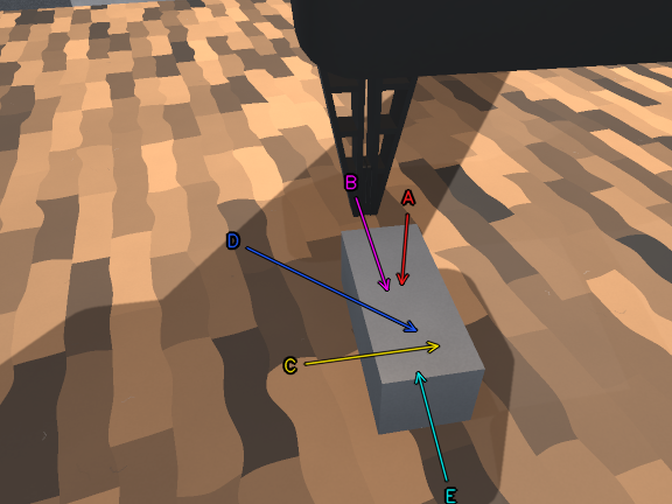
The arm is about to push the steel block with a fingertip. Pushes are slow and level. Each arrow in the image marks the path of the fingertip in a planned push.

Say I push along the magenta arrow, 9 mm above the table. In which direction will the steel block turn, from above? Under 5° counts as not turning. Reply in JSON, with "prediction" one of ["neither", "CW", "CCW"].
{"prediction": "neither"}
